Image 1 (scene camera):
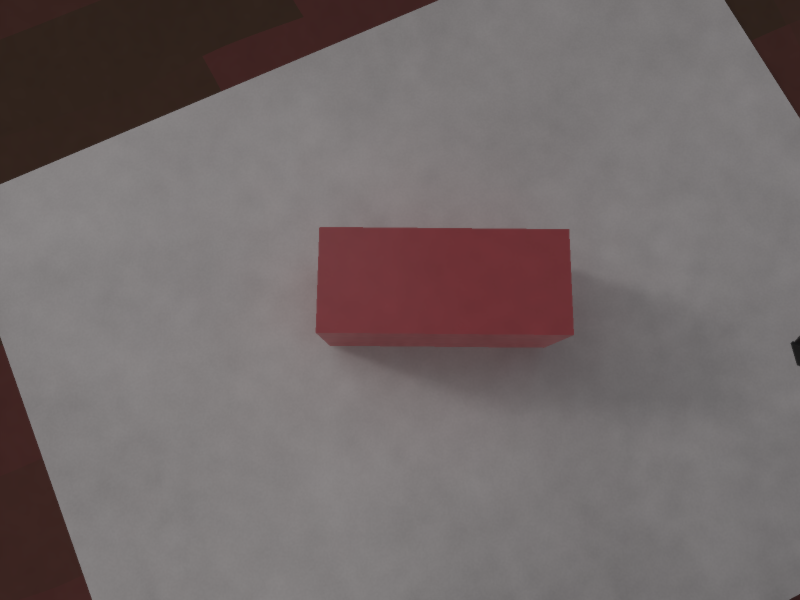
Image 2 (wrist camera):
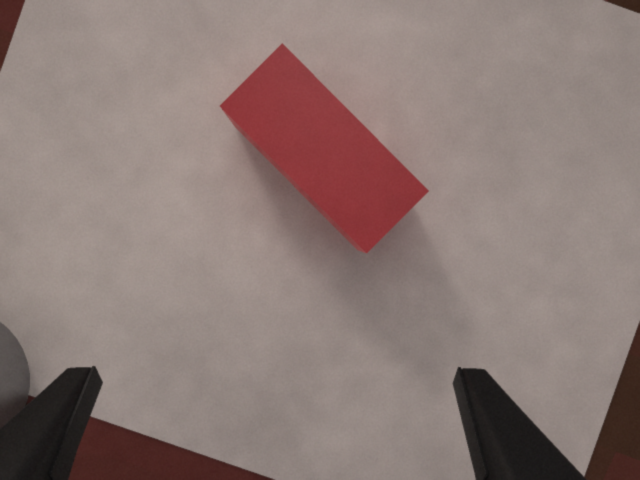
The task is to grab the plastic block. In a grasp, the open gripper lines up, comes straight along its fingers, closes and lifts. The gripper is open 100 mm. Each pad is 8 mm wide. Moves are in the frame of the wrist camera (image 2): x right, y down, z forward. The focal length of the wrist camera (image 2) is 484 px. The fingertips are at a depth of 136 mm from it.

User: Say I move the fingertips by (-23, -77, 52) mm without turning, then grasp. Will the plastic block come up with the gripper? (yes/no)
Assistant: no
